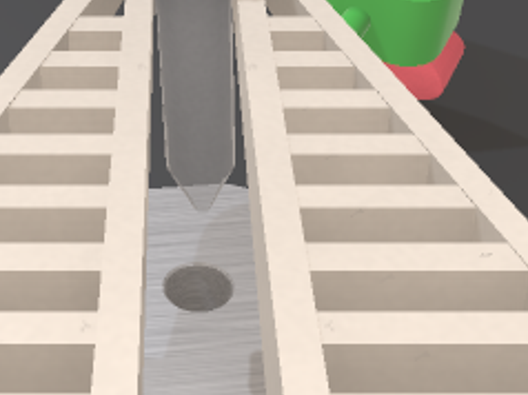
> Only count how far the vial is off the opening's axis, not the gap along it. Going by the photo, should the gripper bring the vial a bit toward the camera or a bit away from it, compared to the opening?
A bit away from the camera, 4.4 mm.

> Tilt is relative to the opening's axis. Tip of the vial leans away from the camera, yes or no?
Yes

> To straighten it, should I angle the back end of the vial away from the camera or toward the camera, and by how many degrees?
Away from the camera, 6 degrees

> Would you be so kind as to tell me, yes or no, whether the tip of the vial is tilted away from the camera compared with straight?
Yes

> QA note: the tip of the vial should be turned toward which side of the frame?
Left

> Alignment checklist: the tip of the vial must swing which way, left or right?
left

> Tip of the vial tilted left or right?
Right
